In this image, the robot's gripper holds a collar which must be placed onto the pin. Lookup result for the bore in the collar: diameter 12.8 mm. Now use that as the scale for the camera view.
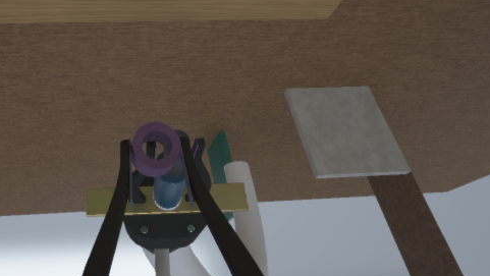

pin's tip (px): [177, 141]
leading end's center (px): [152, 154]
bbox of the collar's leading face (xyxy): [129, 132, 175, 177]
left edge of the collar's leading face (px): [130, 150]
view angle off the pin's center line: 21°
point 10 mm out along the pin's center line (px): [179, 133]
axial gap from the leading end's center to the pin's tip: 1 mm
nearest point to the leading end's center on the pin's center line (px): [177, 140]
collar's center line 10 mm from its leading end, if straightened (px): [152, 146]
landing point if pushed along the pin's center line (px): [152, 155]
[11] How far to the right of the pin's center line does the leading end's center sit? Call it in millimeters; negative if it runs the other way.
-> -11
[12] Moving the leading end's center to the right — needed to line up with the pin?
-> yes
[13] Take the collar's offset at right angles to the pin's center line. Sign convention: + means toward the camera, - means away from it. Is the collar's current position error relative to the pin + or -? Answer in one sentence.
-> The error is +.
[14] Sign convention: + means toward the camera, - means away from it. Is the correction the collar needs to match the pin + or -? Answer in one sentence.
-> The correction is -.
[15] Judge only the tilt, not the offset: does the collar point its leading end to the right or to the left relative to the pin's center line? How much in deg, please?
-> left, 7°
